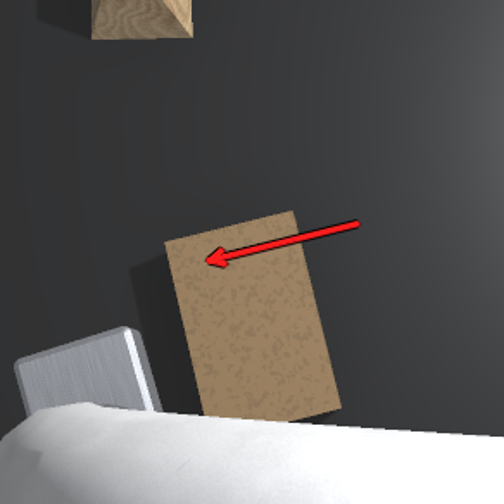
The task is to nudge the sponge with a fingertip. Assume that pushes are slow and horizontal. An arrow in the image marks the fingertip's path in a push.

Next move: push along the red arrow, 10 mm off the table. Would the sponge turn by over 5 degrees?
Yes.
